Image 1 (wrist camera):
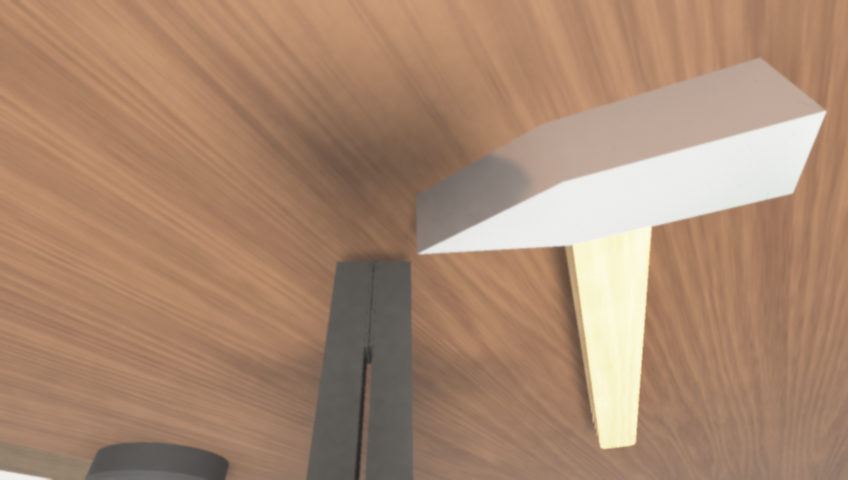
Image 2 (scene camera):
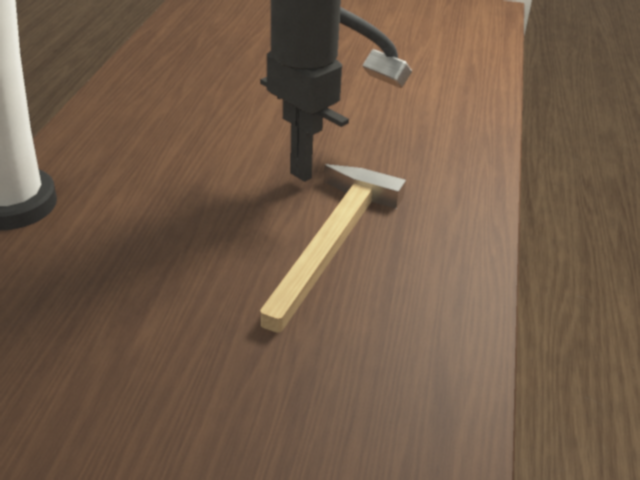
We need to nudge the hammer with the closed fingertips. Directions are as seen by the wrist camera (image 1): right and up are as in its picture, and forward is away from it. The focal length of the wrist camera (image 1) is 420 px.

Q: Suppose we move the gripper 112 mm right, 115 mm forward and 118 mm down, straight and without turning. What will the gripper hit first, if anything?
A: Nothing
